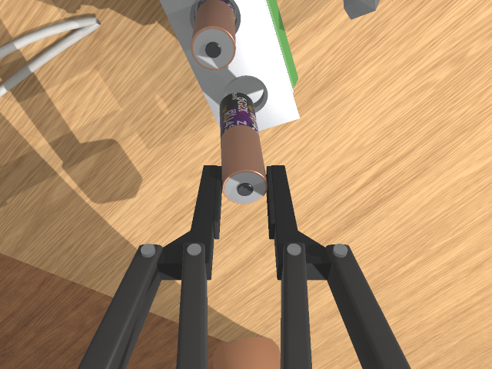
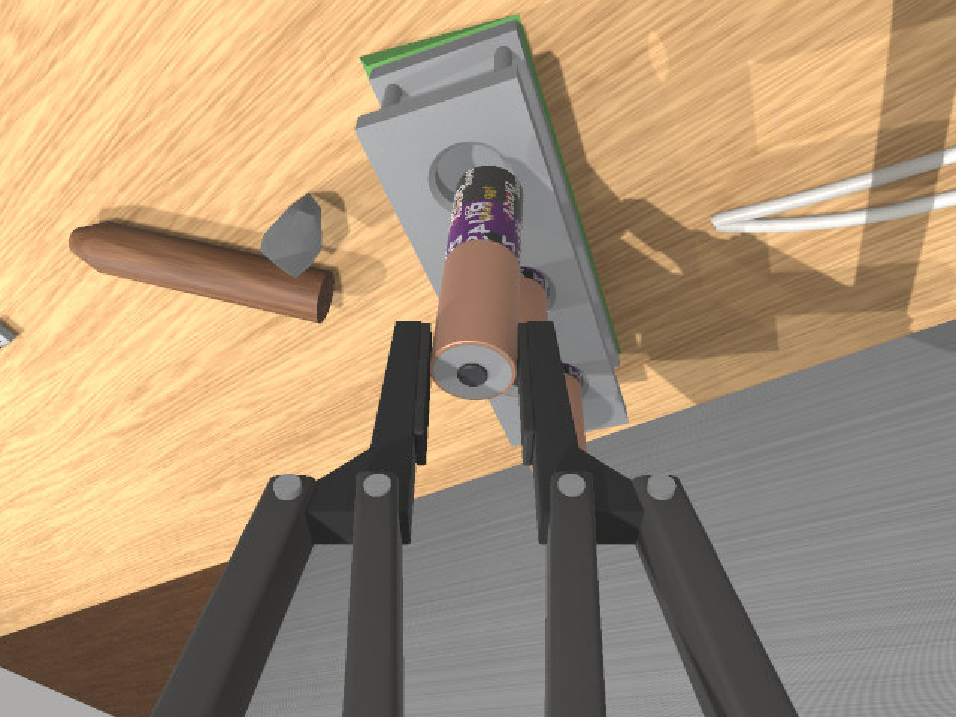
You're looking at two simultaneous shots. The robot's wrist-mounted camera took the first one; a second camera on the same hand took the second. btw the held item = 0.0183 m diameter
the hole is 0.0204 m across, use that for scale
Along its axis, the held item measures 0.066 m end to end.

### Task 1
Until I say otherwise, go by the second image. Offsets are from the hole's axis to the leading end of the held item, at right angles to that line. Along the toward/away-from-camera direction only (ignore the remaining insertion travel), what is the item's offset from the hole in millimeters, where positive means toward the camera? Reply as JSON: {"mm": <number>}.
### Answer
{"mm": 2}
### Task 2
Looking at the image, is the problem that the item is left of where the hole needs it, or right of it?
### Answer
It's right of it.
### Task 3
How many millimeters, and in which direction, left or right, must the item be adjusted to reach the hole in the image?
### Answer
5 mm, left
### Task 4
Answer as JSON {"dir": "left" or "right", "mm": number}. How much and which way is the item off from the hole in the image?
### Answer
{"dir": "right", "mm": 5}
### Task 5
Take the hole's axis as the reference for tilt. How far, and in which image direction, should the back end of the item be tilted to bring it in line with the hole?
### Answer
2° to the right
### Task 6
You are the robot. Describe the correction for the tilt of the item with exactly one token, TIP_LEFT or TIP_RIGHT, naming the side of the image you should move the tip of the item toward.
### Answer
TIP_LEFT
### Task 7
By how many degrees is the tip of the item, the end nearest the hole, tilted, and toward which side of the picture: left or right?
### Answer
2° to the right
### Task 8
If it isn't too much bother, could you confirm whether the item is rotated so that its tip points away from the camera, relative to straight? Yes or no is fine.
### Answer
No
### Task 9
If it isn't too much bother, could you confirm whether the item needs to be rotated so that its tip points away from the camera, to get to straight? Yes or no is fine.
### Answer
Yes
